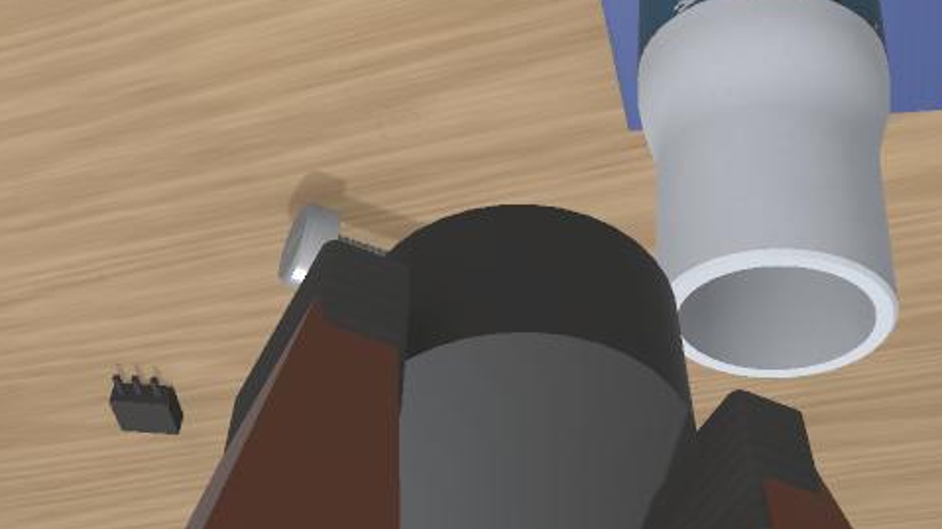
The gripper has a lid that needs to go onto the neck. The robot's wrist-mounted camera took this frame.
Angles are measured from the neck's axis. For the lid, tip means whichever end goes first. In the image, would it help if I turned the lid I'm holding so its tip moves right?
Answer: Yes
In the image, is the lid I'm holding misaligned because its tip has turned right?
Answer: No
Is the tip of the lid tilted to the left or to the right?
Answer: The tip is tilted to the left.
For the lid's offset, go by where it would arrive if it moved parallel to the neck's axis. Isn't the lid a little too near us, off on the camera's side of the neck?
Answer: Yes
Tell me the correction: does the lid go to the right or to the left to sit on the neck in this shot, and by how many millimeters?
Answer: To the right, 25.4 millimeters
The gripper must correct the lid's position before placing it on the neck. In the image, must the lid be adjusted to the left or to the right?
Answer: To the right
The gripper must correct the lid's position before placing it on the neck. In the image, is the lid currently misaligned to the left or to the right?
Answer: To the left
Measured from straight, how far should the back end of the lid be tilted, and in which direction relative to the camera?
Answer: 15°, away from the camera
